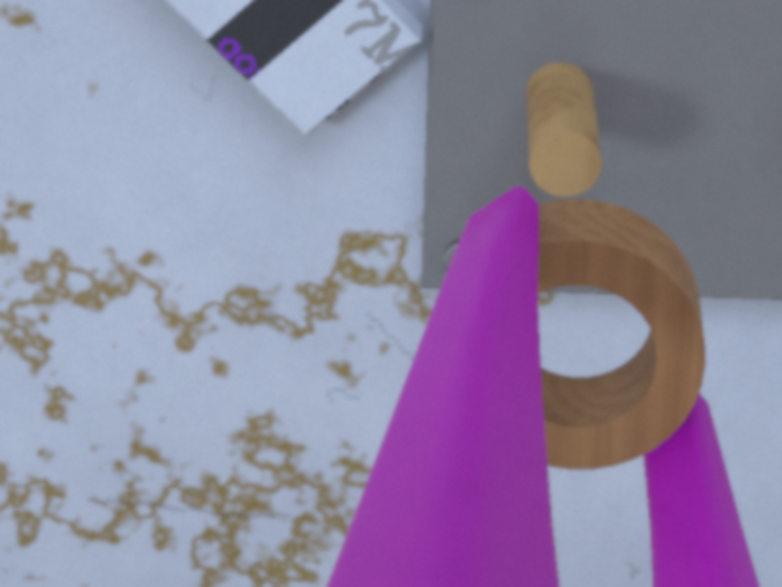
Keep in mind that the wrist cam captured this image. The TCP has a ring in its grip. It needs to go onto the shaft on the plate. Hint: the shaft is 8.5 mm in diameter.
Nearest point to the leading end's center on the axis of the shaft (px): (581, 352)

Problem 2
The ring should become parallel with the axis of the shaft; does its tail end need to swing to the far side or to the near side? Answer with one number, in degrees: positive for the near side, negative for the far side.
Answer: -4

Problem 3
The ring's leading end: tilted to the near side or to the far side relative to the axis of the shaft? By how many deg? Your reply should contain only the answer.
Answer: 4° to the far side
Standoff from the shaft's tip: 39.5 mm

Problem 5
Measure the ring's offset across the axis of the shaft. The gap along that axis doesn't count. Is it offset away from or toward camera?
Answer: Toward

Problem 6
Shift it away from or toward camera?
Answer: Away
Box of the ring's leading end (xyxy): [458, 198, 699, 417]
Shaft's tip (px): (565, 164)
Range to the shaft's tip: 23.0 cm
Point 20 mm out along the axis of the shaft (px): (573, 251)
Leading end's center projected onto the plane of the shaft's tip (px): (562, 127)
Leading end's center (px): (578, 309)

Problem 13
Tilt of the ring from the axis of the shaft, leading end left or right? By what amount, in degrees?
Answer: 3° right
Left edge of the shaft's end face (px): (529, 167)
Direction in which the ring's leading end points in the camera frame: [0.06, -0.25, 0.97]
